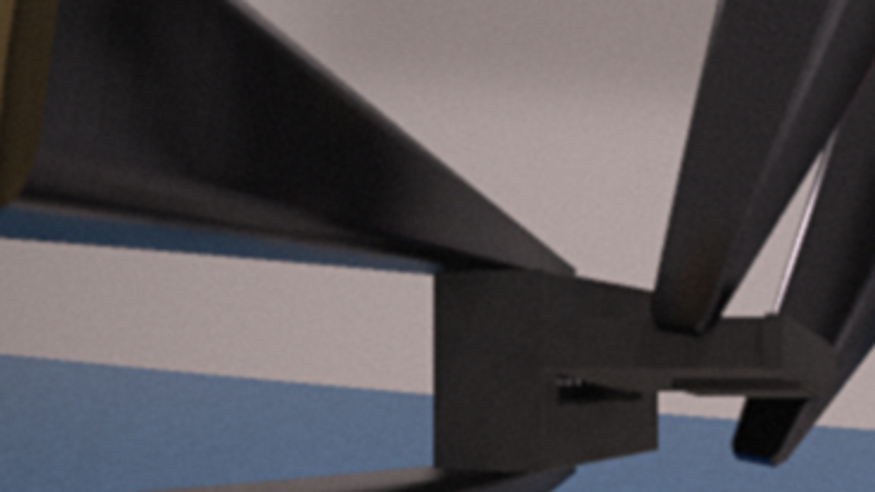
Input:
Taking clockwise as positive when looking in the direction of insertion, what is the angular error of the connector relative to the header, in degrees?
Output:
7°
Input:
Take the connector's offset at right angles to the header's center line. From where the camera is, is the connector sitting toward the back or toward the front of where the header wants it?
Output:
front
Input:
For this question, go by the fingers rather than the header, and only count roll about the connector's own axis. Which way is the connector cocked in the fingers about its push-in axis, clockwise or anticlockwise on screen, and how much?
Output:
anticlockwise, 28°
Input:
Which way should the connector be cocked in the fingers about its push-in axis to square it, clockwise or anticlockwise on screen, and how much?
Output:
clockwise, 28°
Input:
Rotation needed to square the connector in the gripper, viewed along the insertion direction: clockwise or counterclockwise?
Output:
Clockwise
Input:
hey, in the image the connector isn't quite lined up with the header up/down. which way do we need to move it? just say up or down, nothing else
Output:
down
